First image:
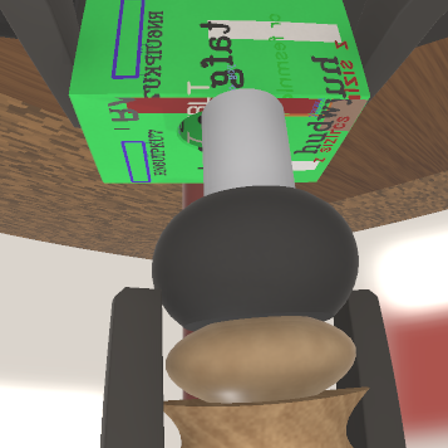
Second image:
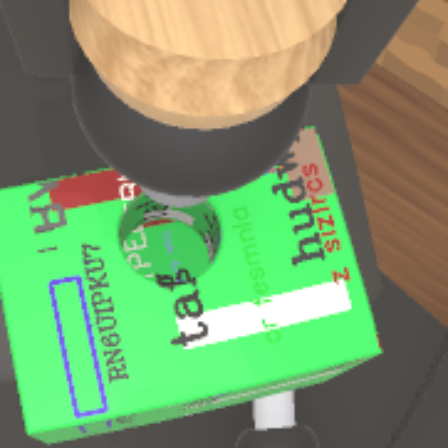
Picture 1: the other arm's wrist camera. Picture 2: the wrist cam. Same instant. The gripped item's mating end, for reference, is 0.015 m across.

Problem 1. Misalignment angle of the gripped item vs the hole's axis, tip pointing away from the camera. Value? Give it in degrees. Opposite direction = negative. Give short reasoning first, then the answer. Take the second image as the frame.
Tip at [178, 165]
30 mm back along its center line: [192, 74]
If it were straight, that would be at [192, 83]
The difference has a component of 9.1 px away from the camera
At about 6.97 px/mm, that's 9.1 / 6.97 = 1.3 mm
Its rear end leans asin(1.3 / 30) = 2° that way, so its tip points toward the camera
=> -2
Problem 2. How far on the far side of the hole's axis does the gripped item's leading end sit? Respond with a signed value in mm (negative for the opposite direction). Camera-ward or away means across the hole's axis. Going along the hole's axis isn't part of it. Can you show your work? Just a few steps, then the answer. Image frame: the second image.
The second image: tip at [178, 165], hole at [170, 232]
The first image: tip at [242, 112], hole at [218, 132]
Let g be the gap along the axis, d the offset away from the second image's camera, and s the offset to the right in the second image
s ≈ -0.7 mm
In the second image it looks 10.7 mm out along the axis: 0.28 g + 0.96 d + 0.01 s = 10.7
In the first image it looks -3.3 mm out along the axis: 0.87 g - 0.44 d + 0.24 s = -3.3
Solving: g = 1.8 mm, d = 10.6 mm
=> 10.6
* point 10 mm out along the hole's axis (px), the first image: [220, 177]
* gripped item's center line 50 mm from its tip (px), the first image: [262, 410]
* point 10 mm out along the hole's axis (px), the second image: [174, 213]
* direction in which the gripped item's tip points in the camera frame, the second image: [0.01, 0.44, 0.90]
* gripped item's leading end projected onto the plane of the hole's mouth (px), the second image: [177, 169]
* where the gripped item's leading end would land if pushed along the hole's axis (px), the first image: [241, 104]
